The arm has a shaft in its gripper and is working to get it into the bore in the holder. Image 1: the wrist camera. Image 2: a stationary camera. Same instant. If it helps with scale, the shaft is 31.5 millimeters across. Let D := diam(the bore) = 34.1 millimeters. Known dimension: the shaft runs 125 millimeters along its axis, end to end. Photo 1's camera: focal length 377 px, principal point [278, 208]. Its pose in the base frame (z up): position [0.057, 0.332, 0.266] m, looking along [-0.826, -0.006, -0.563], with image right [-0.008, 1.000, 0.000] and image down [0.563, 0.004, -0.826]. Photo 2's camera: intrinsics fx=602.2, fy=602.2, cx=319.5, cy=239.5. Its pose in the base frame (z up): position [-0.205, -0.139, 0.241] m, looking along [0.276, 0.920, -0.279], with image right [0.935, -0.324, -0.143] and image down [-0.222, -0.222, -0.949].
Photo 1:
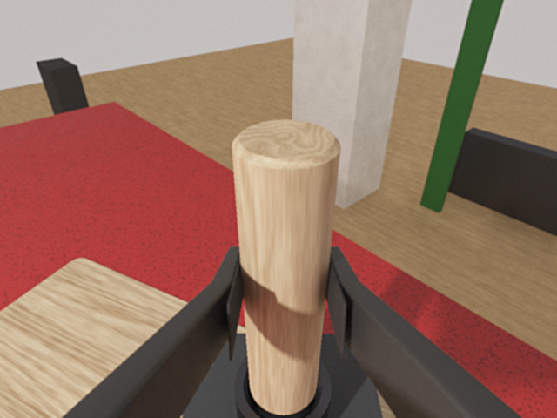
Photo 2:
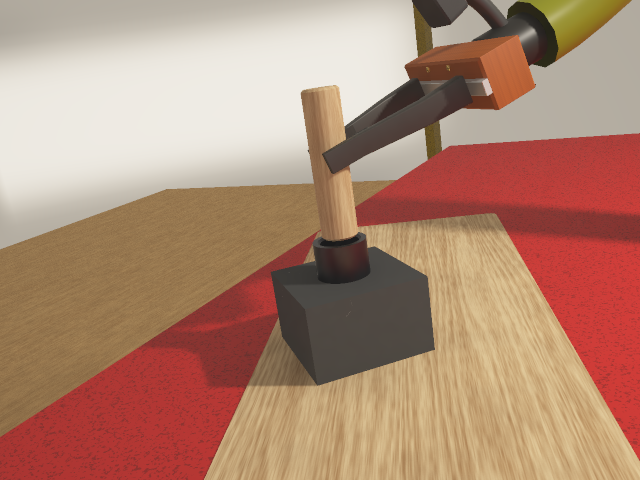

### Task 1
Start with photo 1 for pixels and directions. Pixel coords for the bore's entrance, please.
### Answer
[282, 383]

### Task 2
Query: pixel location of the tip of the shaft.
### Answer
[283, 383]

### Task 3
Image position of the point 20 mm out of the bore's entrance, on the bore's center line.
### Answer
[283, 358]

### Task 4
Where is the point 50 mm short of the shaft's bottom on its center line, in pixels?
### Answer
[284, 312]

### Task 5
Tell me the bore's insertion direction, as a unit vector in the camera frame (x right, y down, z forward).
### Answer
[0.00, 0.83, 0.56]

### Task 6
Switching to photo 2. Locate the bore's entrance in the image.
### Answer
[339, 239]

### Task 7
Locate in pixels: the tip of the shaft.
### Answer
[340, 236]

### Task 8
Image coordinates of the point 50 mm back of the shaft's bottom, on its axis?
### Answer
[332, 179]

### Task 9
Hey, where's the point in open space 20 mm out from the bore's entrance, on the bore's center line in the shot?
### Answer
[336, 217]

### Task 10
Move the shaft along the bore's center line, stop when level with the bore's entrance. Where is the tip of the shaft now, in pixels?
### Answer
[340, 239]

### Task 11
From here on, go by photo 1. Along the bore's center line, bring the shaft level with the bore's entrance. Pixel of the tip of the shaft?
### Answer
[283, 386]

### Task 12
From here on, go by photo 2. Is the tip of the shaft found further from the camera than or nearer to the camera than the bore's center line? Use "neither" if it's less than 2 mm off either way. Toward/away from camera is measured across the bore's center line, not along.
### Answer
neither

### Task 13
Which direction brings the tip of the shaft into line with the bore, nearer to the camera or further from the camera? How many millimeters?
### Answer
Nearer, 0.7 mm

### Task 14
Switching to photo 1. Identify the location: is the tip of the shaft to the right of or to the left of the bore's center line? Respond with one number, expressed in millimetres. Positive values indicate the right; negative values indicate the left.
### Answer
+0.2
